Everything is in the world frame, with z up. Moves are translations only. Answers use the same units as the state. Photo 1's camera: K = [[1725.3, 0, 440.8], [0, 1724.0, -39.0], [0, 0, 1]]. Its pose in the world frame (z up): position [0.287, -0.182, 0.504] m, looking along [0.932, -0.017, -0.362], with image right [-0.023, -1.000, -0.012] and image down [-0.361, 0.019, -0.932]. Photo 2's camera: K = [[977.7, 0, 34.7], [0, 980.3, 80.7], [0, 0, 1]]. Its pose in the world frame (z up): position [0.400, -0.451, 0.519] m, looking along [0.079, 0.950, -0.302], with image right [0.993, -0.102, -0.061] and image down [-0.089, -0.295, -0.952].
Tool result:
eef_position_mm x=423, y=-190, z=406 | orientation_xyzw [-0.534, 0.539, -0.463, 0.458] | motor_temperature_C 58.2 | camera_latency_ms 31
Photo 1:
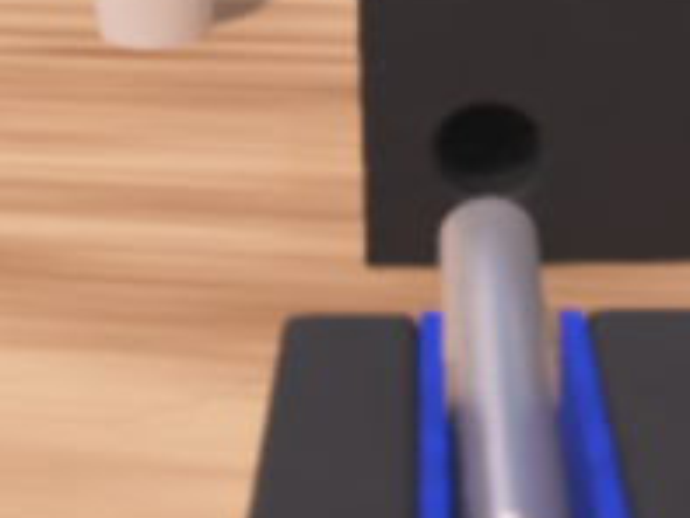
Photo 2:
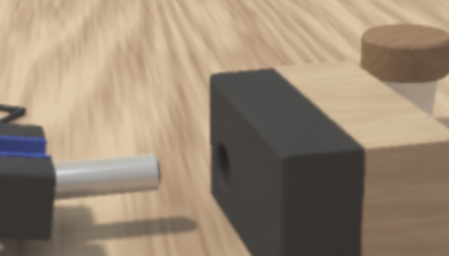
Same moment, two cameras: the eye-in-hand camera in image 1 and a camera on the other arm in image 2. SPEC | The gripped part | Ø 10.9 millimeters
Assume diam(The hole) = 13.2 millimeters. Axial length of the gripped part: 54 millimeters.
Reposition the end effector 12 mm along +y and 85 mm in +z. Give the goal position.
x=423, y=-178, z=491
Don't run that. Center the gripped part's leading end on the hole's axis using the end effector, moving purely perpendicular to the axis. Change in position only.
x=0, y=-1, z=0
